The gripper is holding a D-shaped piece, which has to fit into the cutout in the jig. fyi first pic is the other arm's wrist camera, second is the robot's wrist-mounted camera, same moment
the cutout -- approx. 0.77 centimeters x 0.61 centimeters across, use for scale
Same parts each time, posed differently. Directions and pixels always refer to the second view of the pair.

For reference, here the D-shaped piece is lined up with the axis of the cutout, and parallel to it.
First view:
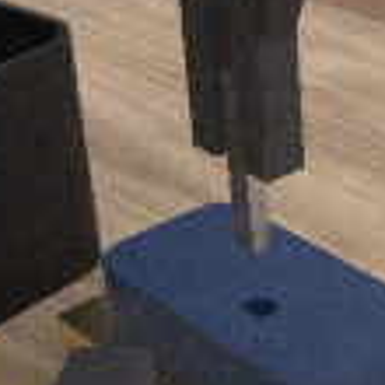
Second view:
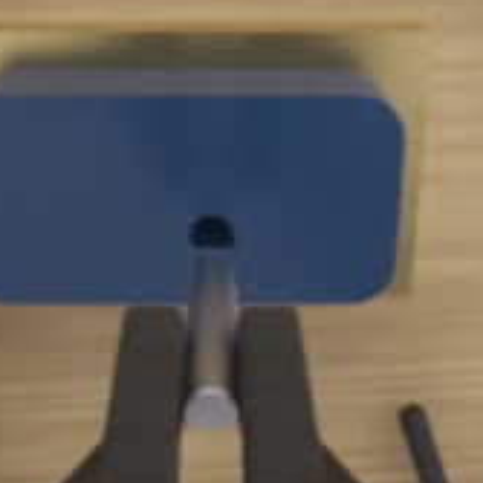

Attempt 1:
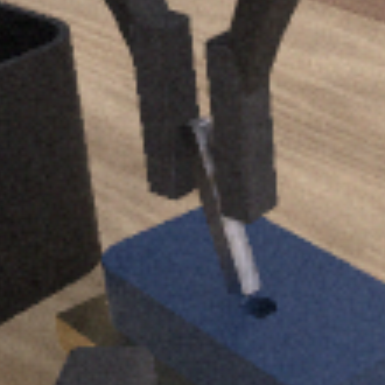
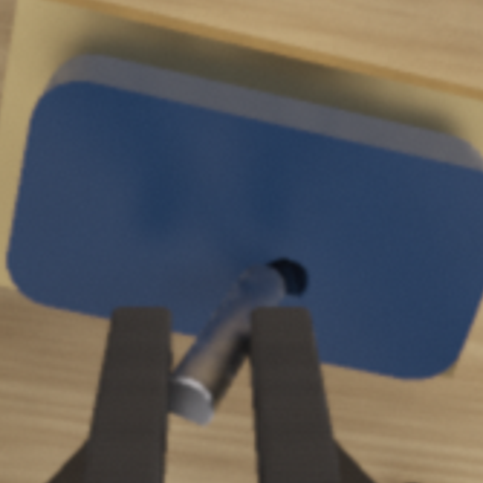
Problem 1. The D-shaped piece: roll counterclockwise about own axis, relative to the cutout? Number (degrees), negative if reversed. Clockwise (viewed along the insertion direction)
-0.7

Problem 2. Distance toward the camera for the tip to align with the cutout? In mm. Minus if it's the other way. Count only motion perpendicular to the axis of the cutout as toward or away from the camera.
-1.0

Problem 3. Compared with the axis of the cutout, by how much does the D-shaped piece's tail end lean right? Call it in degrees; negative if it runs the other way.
-17.0
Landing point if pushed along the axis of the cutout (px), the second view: (261, 278)
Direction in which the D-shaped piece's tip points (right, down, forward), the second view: [0.30, -0.33, 0.90]

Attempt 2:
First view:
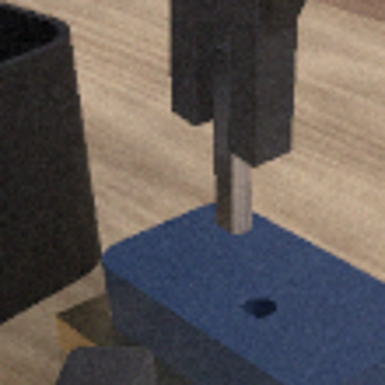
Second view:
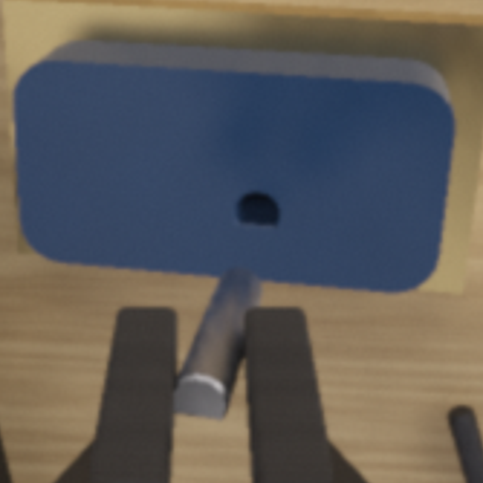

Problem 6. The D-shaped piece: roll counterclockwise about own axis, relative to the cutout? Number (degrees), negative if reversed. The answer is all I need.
-1.9

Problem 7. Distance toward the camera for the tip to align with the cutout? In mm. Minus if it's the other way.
4.1

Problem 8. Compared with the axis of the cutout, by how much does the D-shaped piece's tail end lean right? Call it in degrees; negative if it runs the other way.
-1.4
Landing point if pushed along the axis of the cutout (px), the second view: (255, 235)
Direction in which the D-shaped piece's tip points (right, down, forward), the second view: [0.16, -0.30, 0.94]
